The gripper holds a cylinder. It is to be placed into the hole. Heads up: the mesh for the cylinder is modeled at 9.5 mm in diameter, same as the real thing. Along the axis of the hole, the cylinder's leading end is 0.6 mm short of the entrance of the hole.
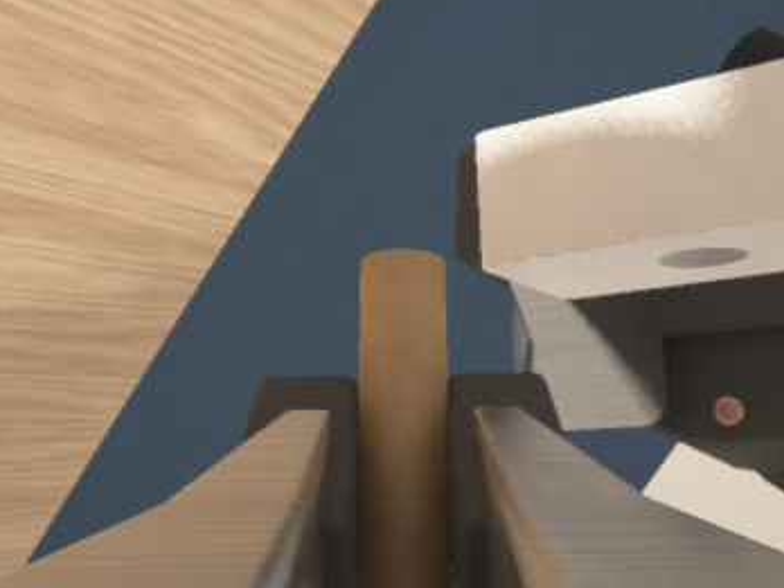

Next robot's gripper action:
Tilt the cylinder's rear end 5.5° to the far side, pivoting on its tip. Move the cylinder 34.1 mm right and 8.7 mm to the far side. Then push it straight in.
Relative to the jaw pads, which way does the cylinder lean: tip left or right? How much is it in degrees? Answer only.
right, 0.9°
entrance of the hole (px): (702, 258)
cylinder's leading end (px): (402, 263)
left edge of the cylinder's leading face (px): (362, 265)
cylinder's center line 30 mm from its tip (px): (404, 552)
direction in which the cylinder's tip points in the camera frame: [0.00, -0.89, 0.46]
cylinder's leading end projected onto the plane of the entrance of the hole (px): (402, 257)
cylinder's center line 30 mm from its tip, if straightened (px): (408, 552)
